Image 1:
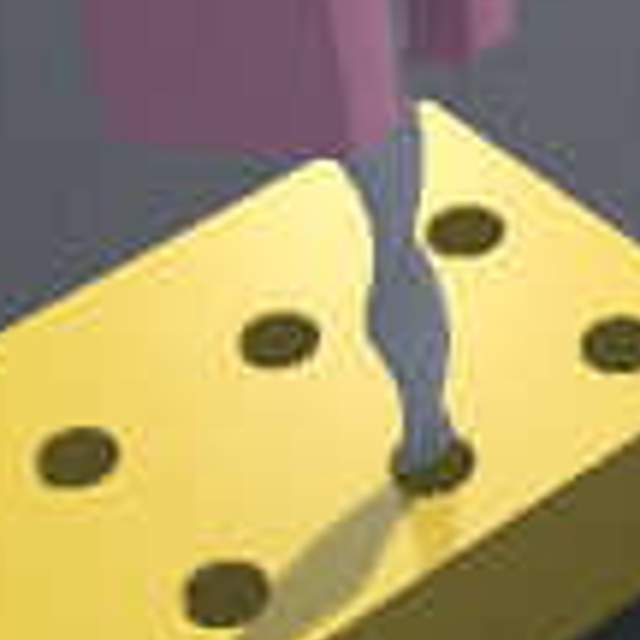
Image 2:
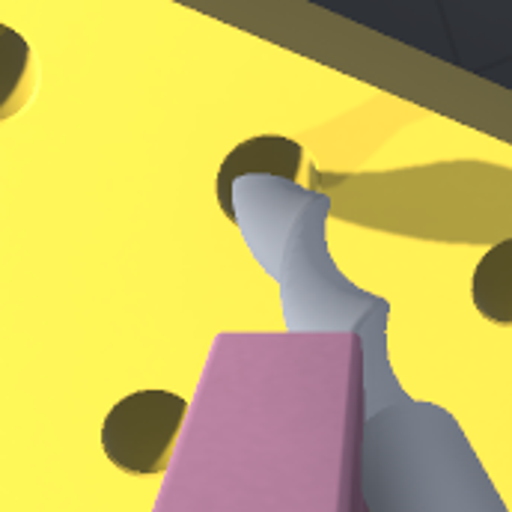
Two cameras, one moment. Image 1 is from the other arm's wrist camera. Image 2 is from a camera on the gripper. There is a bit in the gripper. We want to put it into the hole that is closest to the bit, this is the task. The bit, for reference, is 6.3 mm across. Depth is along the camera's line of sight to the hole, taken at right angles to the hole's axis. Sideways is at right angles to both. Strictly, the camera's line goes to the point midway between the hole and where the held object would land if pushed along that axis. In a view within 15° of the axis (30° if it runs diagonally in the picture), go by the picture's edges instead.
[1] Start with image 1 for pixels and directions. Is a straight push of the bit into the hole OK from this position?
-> Yes. It's lined up and straight, so slide it straight in.
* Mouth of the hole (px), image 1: (430, 463)
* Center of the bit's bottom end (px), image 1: (426, 447)
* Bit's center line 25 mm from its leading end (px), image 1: (382, 179)
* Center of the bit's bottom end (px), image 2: (275, 196)
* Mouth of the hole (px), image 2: (269, 184)
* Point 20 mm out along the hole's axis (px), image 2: (331, 307)
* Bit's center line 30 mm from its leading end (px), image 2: (383, 405)
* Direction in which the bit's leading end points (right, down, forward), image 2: [-0.28, -0.54, 0.80]
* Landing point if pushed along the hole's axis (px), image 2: (270, 186)
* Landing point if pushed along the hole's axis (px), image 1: (428, 464)
